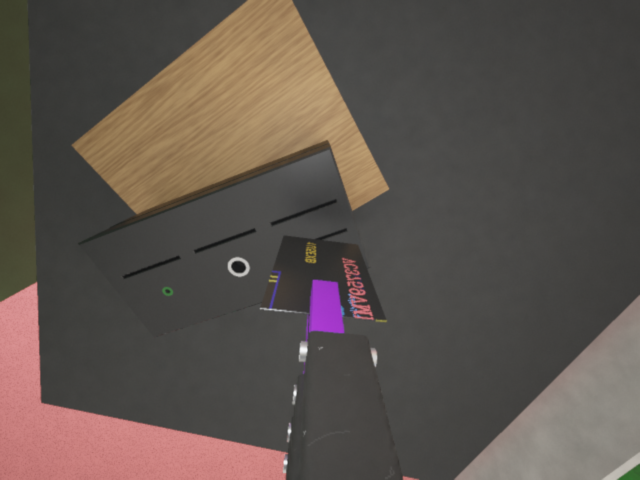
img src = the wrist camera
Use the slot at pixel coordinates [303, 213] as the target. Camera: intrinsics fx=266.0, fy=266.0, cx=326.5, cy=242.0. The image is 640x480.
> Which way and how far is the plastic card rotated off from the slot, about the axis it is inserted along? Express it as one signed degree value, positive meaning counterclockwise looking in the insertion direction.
-28.3°
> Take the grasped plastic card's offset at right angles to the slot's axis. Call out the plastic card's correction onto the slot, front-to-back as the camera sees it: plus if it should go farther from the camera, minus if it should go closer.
-11 mm
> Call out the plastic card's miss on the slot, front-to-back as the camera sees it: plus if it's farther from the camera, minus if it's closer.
+11 mm
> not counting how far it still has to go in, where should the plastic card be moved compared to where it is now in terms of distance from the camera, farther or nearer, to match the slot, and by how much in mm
nearer, 11 mm
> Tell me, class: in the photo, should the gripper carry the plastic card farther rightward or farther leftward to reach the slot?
It should carry it farther leftward.
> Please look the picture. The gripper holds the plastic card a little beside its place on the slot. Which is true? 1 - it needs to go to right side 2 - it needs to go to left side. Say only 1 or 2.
2
